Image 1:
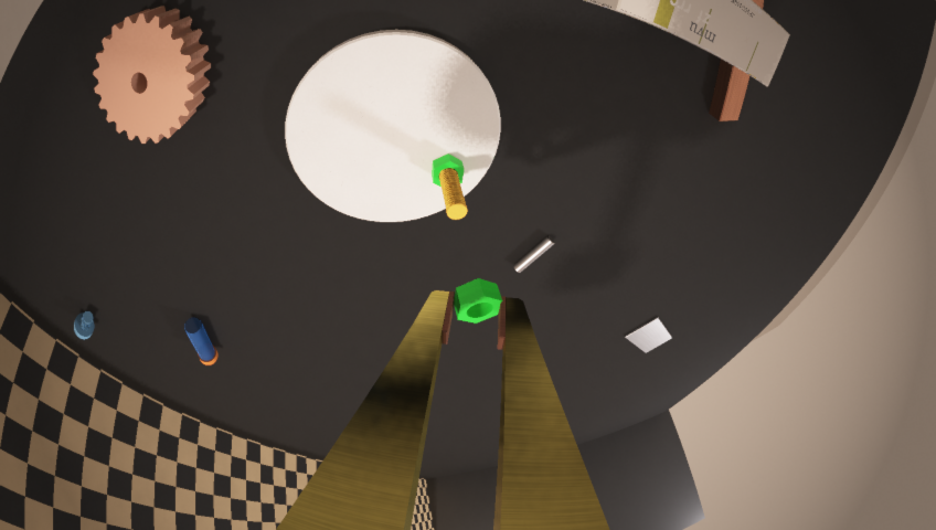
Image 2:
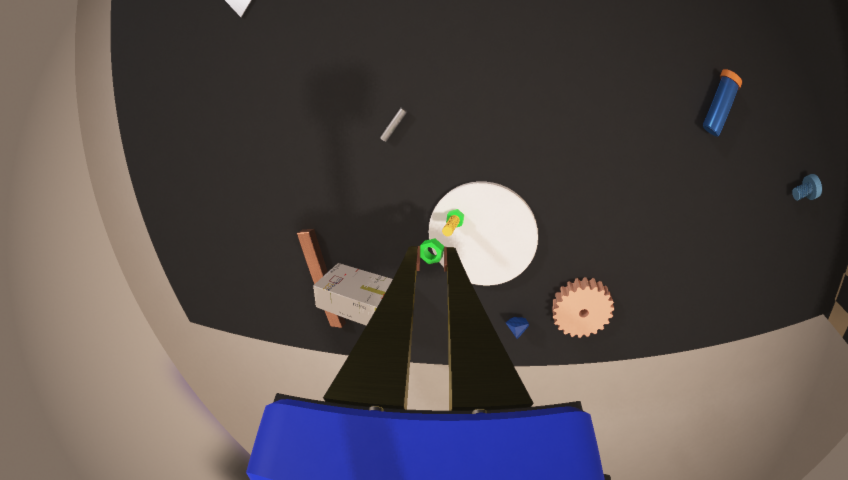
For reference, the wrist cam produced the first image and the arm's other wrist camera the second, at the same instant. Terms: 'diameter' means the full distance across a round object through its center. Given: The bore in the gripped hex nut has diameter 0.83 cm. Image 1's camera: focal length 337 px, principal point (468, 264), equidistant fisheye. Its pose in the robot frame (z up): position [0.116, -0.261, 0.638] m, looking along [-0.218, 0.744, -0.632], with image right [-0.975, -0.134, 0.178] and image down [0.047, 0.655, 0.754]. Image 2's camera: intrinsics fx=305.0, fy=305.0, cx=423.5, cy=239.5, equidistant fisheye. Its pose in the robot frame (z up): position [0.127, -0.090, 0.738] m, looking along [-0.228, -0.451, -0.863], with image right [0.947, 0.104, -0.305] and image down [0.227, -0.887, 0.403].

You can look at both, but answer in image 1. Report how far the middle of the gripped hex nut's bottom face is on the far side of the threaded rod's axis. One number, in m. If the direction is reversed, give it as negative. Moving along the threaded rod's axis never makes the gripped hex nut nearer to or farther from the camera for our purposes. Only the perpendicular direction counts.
0.0030
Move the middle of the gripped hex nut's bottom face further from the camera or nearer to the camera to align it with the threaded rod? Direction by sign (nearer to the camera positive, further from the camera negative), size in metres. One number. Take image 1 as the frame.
0.0030
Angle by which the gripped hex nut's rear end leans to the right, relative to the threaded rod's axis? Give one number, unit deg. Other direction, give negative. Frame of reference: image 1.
2
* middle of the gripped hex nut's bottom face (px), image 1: (474, 292)
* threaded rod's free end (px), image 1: (457, 212)
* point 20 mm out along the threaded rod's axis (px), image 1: (466, 251)
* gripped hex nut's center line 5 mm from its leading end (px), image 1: (478, 305)
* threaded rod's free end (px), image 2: (447, 231)
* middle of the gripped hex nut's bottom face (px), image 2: (433, 248)
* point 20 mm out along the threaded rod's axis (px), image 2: (439, 243)
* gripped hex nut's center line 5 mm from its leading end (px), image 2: (431, 252)
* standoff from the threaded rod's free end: 0.0347 m
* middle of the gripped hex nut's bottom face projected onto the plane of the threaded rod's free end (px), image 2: (447, 227)
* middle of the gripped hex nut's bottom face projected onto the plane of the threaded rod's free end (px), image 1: (457, 218)
